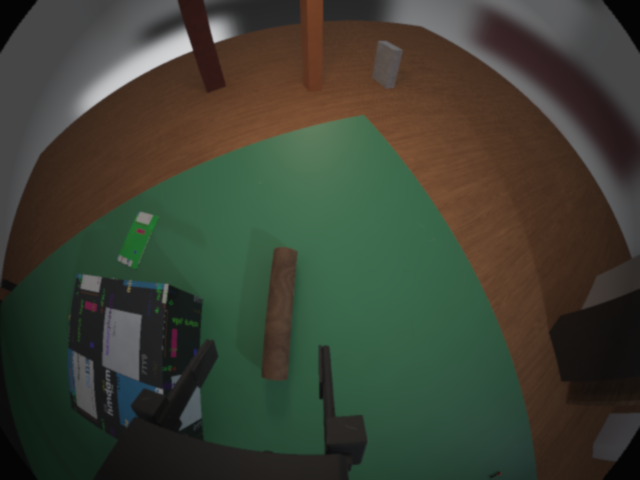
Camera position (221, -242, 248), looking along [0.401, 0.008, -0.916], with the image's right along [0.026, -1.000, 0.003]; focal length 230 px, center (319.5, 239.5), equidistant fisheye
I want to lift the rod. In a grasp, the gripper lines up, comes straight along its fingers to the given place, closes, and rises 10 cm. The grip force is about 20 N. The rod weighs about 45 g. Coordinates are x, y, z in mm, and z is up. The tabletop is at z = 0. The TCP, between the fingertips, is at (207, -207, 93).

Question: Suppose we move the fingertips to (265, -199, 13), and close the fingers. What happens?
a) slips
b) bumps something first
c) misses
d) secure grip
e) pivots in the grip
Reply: d

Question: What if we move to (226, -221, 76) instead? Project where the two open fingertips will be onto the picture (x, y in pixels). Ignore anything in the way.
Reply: (243, 325) and (338, 326)

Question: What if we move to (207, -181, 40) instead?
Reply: (215, 342) and (289, 347)
